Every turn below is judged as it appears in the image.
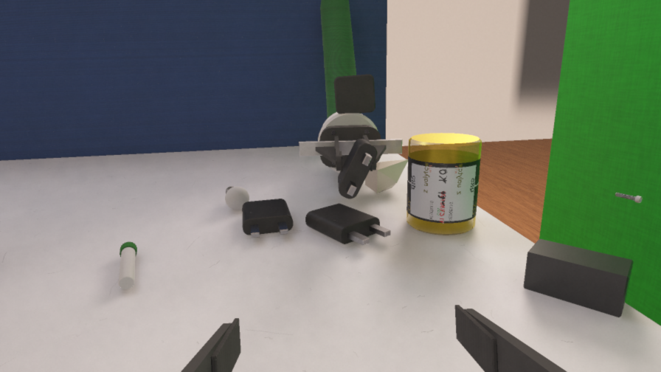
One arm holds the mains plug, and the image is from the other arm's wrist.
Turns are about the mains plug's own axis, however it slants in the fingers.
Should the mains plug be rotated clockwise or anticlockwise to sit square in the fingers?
Anticlockwise
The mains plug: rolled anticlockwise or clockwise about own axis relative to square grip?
Clockwise
